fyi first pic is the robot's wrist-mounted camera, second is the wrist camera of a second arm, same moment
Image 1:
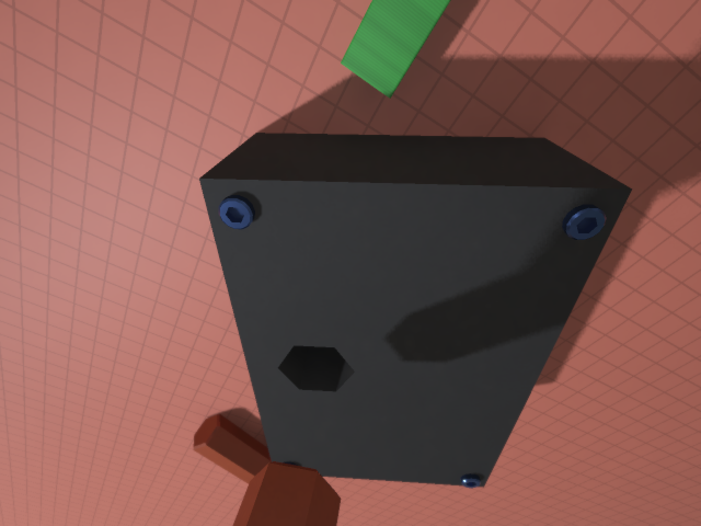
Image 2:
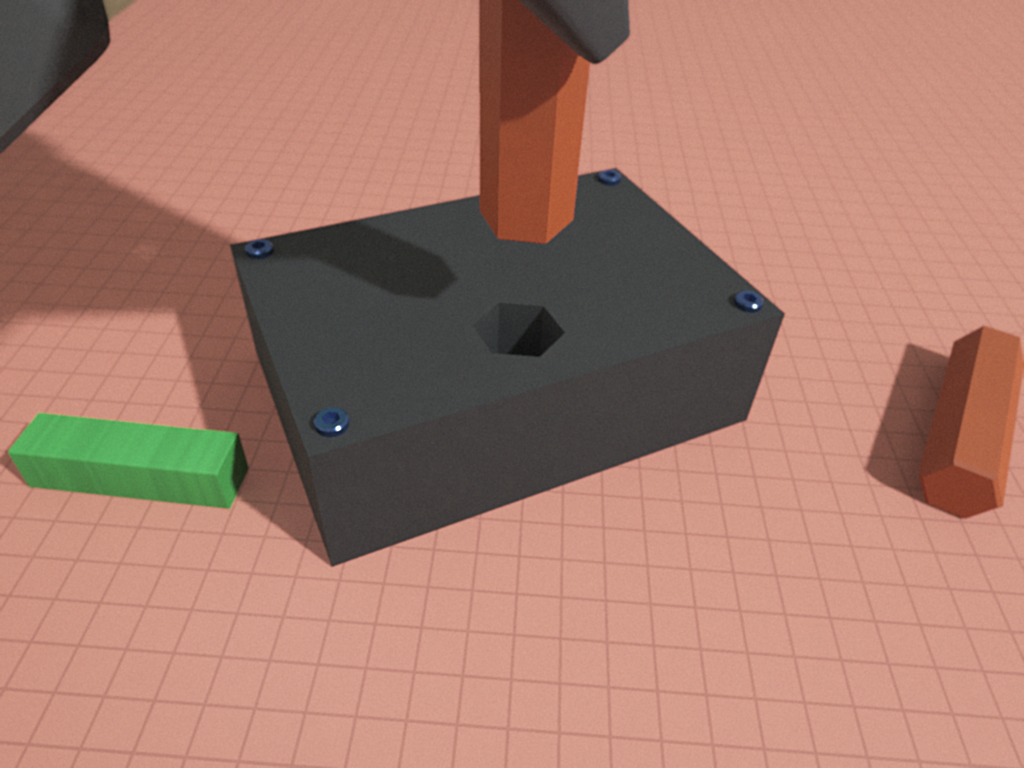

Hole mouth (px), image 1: (316, 369)
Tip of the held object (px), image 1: (296, 484)
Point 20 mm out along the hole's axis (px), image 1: (300, 456)
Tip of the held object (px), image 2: (526, 219)
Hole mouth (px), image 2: (518, 328)
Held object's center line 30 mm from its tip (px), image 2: (534, 52)
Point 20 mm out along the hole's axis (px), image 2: (523, 242)
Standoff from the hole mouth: 24.8 mm
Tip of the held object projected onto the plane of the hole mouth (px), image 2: (519, 328)
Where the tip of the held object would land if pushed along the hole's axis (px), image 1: (316, 370)

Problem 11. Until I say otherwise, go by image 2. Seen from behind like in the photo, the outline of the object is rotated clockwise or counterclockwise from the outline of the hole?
clockwise

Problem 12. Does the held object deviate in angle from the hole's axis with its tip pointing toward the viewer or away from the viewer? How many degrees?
Away, 6.4°
